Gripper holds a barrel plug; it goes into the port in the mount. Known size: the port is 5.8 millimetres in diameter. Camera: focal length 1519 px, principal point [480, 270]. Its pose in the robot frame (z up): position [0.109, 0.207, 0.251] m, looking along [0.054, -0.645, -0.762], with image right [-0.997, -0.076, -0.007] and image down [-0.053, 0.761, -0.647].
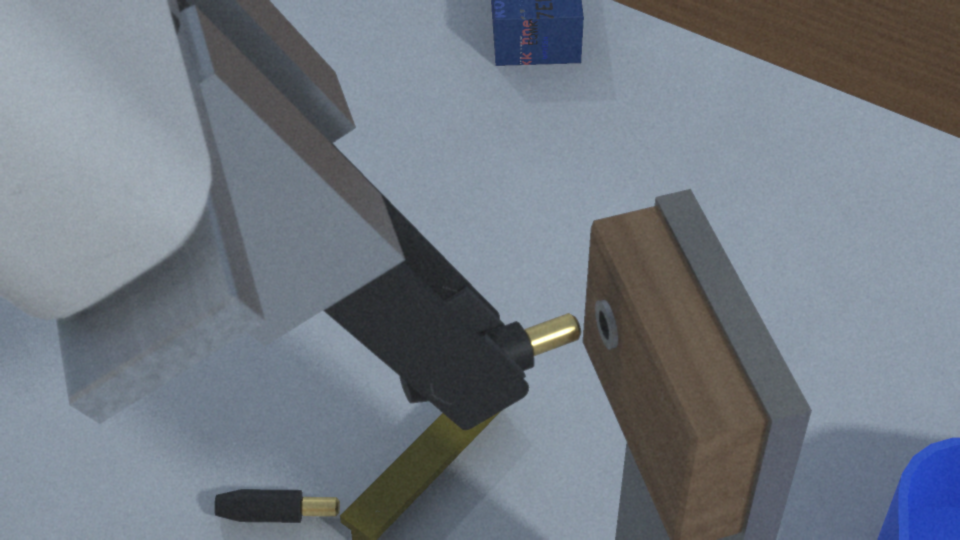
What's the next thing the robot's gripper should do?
Tilt the barrel plug's tail end 6 degrees up in the image and 3 degrees away from the camera, pivoting on its tip. Shift the barrel plug 1 mm down in the image and 1 mm towards the camera. Then guide it straight in.
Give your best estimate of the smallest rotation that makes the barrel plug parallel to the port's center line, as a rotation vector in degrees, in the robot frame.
[0, -1, -7]
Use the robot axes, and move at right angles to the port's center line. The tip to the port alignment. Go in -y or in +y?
+y
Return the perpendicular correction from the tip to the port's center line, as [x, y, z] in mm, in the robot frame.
[-0.5, 1.3, -0.2]
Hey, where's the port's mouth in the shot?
[604, 325]
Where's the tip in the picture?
[576, 325]
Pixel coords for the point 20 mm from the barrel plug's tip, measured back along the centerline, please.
[480, 360]
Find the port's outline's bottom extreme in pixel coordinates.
[607, 339]
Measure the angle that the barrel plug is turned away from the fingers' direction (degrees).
64
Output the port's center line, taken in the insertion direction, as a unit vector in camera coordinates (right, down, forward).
[0.96, -0.23, 0.18]
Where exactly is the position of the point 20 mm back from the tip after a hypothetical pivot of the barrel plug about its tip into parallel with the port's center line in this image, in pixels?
[476, 350]
